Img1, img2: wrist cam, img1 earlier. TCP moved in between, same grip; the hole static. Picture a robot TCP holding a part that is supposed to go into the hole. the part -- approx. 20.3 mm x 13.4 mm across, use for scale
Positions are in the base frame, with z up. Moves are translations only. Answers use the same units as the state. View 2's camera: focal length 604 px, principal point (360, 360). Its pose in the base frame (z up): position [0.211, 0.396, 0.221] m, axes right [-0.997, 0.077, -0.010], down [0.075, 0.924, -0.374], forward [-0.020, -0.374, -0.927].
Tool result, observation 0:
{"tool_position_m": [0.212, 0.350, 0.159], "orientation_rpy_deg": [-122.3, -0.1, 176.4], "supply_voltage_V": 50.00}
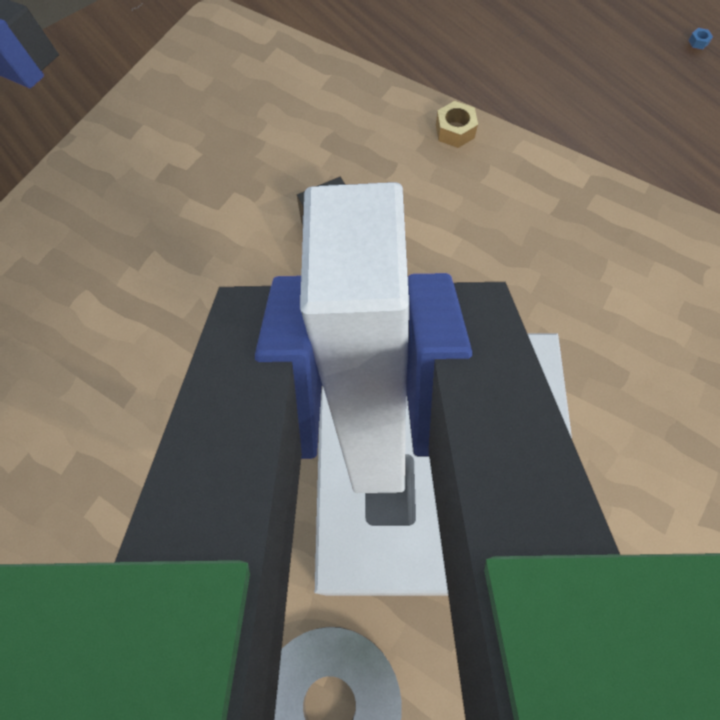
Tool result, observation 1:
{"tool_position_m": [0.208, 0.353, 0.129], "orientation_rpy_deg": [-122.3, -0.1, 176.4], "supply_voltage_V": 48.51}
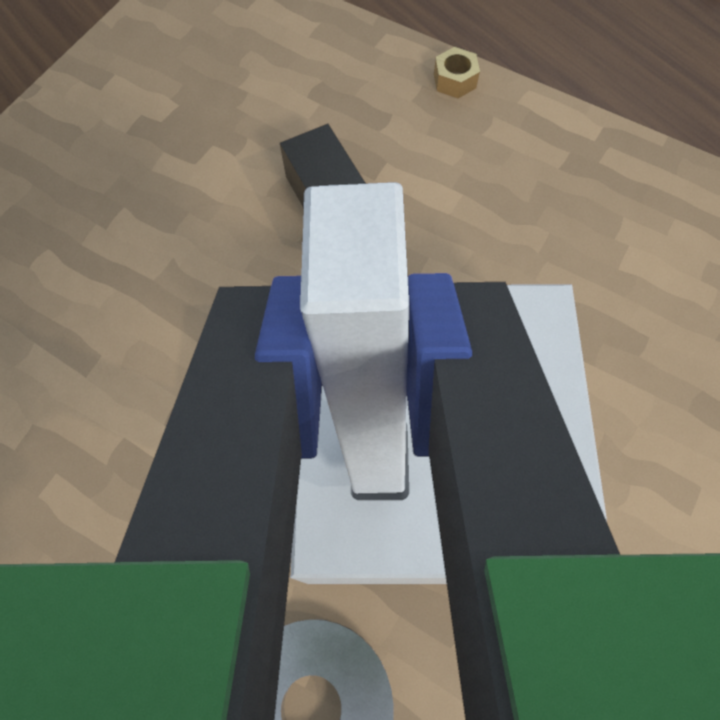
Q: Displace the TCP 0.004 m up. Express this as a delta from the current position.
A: [0.000, 0.000, 0.004]

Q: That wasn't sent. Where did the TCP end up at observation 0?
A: [0.212, 0.350, 0.159]
